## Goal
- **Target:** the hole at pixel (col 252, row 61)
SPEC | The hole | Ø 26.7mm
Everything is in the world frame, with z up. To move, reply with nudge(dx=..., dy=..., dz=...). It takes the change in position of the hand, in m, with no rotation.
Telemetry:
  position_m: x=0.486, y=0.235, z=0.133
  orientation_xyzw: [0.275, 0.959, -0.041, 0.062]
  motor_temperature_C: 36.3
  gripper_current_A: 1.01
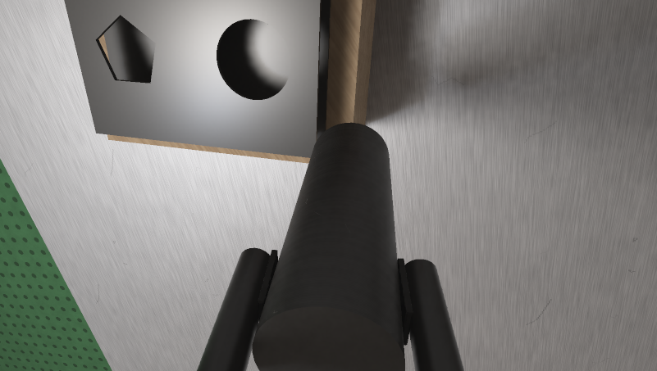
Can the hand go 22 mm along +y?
nudge(dx=0.000, dy=0.022, dz=0.000)
